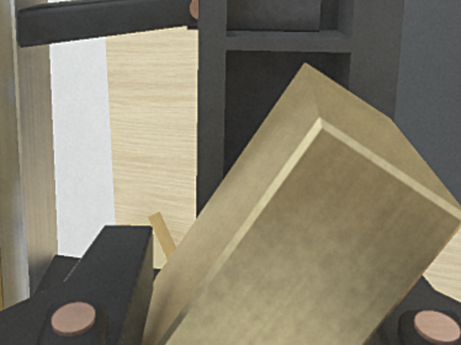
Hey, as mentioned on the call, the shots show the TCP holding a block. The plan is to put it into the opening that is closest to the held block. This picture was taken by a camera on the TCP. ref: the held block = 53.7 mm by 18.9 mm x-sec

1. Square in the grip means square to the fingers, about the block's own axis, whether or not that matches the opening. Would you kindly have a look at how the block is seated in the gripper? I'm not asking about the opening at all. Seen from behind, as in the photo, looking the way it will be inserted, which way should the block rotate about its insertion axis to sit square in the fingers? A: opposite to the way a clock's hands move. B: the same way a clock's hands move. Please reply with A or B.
A
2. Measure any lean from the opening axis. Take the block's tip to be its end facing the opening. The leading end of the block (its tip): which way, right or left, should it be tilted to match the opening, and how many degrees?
Left, 6°
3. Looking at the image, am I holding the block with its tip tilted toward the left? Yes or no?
No
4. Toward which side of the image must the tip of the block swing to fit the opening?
Left
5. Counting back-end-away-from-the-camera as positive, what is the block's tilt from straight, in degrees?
-4 degrees
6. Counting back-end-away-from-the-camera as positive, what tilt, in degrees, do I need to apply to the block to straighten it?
4 degrees
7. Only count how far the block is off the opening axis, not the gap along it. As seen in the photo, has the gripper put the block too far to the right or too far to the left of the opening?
It has put it too far to the left.
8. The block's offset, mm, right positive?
-3.2 mm
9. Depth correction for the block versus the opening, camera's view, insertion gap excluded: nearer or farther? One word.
farther
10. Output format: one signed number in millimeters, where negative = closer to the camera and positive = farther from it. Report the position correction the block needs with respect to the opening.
1.0
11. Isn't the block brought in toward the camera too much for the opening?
Yes
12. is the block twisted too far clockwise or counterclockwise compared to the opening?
clockwise
